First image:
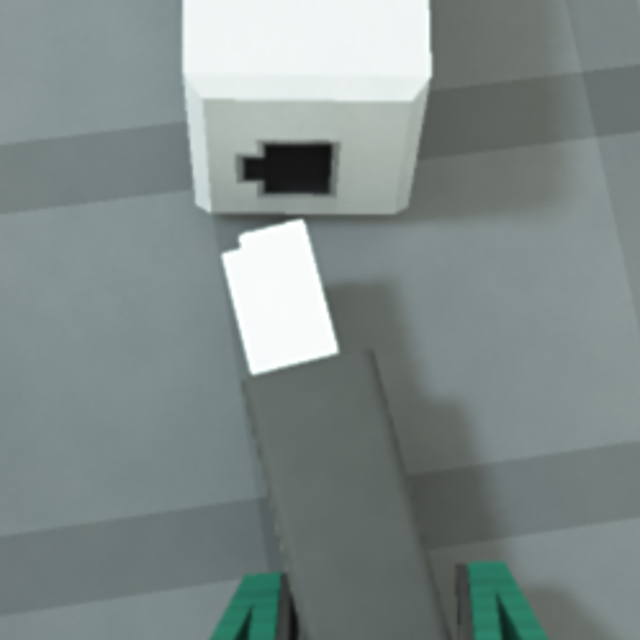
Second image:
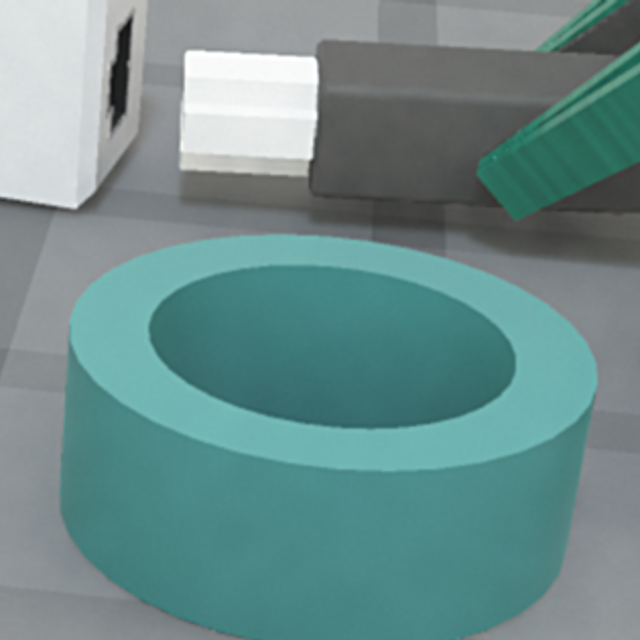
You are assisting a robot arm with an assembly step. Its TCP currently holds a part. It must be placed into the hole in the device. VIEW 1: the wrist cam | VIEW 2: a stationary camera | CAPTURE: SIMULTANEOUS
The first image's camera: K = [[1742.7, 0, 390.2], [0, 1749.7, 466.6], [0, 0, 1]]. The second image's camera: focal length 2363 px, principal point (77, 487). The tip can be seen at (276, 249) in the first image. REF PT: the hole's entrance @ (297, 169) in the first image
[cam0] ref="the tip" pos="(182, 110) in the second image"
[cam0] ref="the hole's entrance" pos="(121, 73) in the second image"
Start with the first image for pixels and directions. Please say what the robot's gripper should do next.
Tilt the part's back end 13 degrees left, pivoting on its tip. Turn it 6 degrees clockwise, as seen from its back end. Move the part 2.3 mm right and 2.5 mm toward the camera. Then slide it straight in.
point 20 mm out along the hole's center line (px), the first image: (298, 350)
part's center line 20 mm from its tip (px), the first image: (322, 427)
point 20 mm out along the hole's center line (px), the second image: (291, 98)
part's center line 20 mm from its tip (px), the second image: (357, 120)
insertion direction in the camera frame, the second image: [-0.96, -0.18, 0.21]
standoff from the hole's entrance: 7.9 mm
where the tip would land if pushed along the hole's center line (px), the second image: (115, 100)
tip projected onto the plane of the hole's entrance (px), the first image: (276, 179)
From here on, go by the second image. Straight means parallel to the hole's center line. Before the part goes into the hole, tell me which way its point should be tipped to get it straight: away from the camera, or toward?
Away
